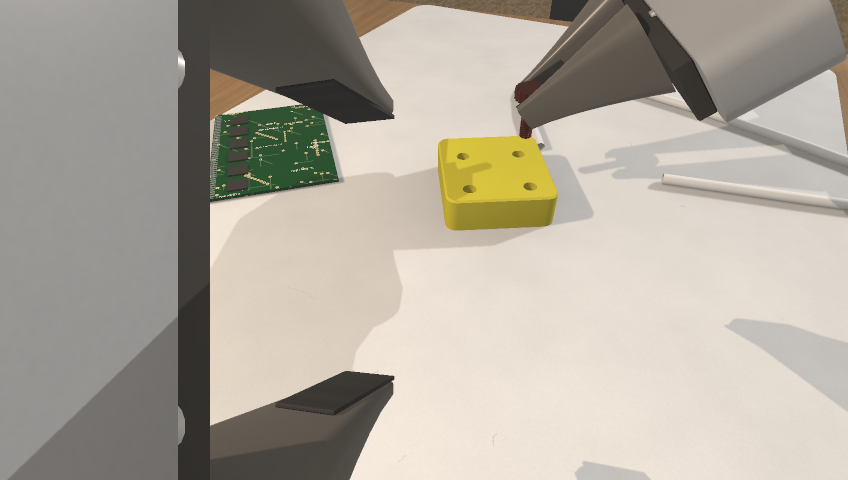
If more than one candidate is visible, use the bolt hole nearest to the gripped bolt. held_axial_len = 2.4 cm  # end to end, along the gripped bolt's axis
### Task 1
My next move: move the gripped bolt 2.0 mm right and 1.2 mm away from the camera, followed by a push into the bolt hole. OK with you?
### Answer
No. That move goes the wrong way. Move the gripped bolt 2.0 mm left and 1.2 mm away from the camera. Then guide it straight in.
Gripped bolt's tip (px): [525, 135]
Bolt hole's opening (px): [518, 154]
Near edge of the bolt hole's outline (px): [517, 157]
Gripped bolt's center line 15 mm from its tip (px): [529, 106]
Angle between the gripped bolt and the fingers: 51°
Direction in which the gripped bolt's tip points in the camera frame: [0.01, 0.74, 0.67]
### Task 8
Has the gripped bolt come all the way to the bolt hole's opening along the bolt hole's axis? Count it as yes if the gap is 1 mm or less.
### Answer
No
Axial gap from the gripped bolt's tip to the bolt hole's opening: 11.0 mm
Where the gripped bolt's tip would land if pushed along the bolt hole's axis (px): [522, 155]
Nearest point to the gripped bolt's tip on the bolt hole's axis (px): [520, 134]
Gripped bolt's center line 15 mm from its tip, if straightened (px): [529, 106]
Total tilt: 0°
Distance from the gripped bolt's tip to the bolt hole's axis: 2.4 mm
